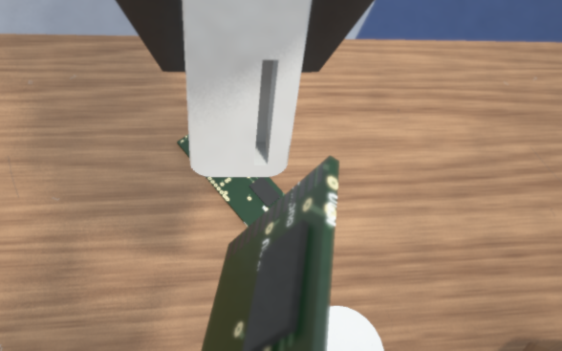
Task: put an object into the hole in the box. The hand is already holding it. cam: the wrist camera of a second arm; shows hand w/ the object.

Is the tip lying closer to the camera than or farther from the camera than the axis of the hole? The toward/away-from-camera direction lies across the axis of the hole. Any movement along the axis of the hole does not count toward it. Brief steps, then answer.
Tip at (278, 205), hole at (265, 117)
Gap along the axis ≈ 21.4 mm
Pushed straight in, it lands at (268, 104)
Its miss has a component of 12.8 px closer to the camera
Scale that way ≈ 3.72 px/mm
Offset = 12.8 / 3.72 = 3.4 mm
Answer: closer
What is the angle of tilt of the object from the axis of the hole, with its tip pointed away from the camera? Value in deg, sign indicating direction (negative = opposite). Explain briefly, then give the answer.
If it were straight, the object would be seen about 57° from end-on
It's seen about 49° from end-on
Its back end leans 57 - 49 = 8° closer to the camera, so its tip points farther from the camera
Answer: 8
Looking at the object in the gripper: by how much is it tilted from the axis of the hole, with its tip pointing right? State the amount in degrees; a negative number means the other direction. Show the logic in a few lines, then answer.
Tip at (278, 205)
20 mm back along its center line: (256, 329)
If it were straight, that would be at (292, 343)
The difference has a component of 34.5 px left
At about 8.11 px/mm, that's 34.5 / 8.11 = 4.3 mm
Its back end leans asin(4.3 / 20) = 12° that way, so its tip points right
Answer: 12
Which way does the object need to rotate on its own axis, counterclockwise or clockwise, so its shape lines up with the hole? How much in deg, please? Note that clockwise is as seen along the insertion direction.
counterclockwise, 30 degrees
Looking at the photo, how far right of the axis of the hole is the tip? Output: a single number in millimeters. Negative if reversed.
0.8
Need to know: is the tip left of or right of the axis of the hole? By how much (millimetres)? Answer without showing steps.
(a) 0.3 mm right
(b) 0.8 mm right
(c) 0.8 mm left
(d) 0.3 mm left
b
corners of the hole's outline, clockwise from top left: (262, 59), (278, 59), (267, 164), (254, 164)
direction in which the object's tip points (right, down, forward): [0.24, -0.55, 0.80]
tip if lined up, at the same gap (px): (274, 218)
